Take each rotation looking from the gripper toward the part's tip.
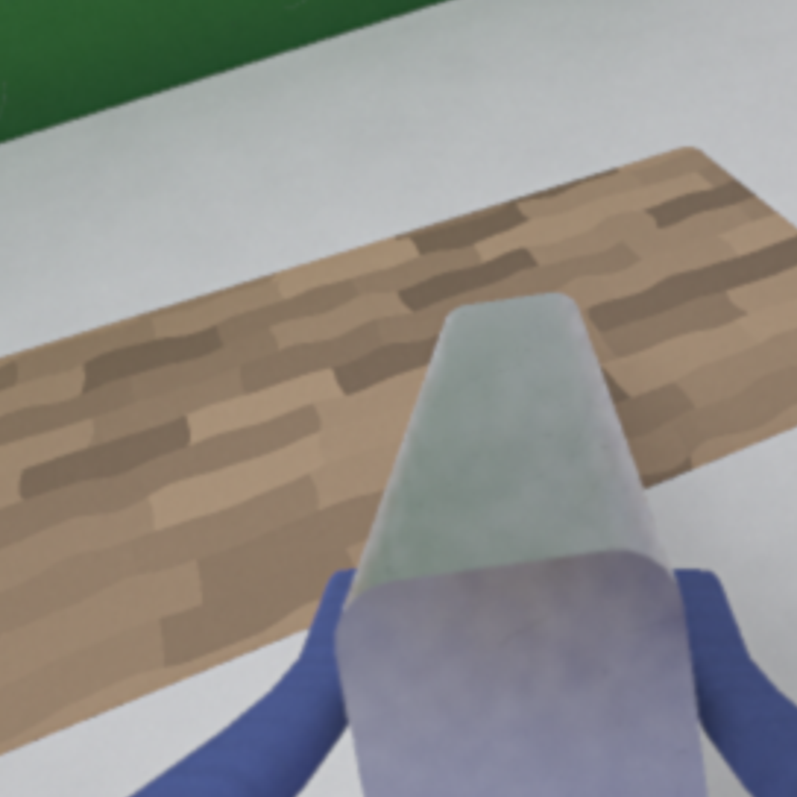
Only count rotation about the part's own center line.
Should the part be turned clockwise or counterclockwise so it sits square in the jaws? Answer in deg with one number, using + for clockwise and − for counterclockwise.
8
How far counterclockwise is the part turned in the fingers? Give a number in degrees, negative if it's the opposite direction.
8
